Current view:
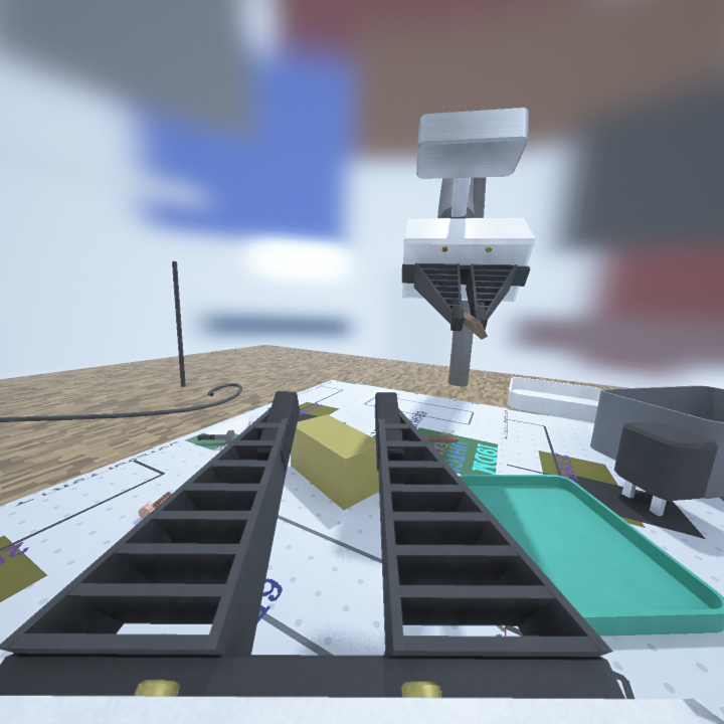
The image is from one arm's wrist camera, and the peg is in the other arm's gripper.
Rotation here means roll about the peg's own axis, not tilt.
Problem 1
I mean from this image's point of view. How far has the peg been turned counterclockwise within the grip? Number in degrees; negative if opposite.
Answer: 31
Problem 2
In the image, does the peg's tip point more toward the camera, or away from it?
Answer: toward
